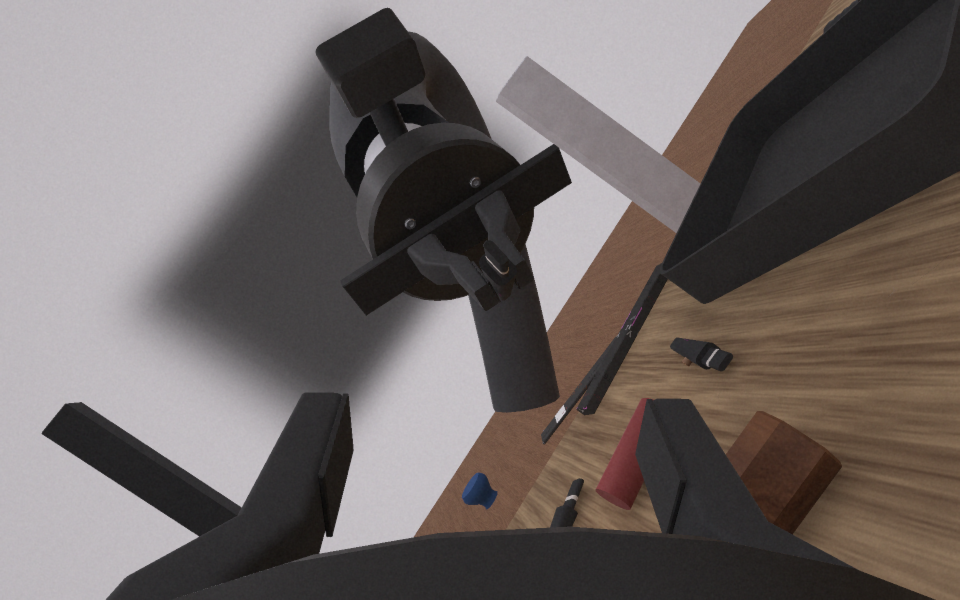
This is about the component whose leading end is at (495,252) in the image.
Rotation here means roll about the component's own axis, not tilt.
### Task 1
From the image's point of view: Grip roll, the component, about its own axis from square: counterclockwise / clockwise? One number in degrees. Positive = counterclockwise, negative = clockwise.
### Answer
9
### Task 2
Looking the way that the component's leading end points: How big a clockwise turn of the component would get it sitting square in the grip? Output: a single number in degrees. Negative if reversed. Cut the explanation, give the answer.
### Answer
-9
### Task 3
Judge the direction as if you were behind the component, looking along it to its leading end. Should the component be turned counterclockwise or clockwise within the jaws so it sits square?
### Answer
Counterclockwise
